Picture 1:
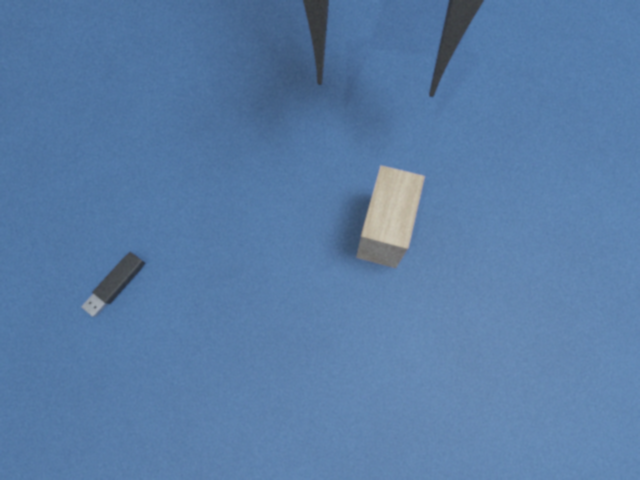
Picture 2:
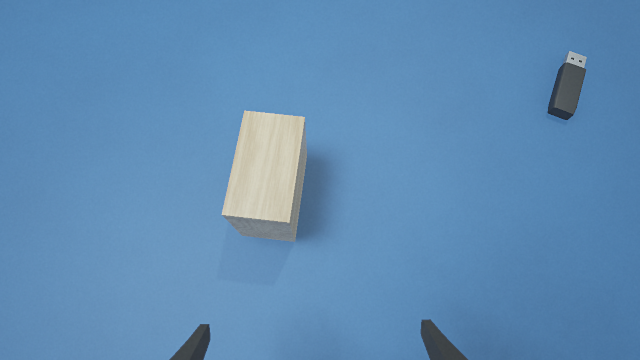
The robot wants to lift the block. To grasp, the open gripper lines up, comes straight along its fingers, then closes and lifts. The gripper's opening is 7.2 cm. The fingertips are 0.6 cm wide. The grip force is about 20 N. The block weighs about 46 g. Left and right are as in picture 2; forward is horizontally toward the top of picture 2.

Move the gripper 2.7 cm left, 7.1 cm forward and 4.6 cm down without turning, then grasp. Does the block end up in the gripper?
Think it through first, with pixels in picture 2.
Open fingertips: (197, 181) and (333, 179)
Their height above the table: 2.4 cm
Way in: clear.
The fingers overlap it by 3.0 cm from their tips.
Width at the pads: 3.3 cm
Once gripped, the pads press on it head-on.
Weight: about 46 g
Center of mass: (271, 180)
The pads can hold that.
Answer: Yes.

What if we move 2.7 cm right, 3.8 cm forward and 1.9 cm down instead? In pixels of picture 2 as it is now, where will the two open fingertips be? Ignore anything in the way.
(294, 232) and (462, 230)
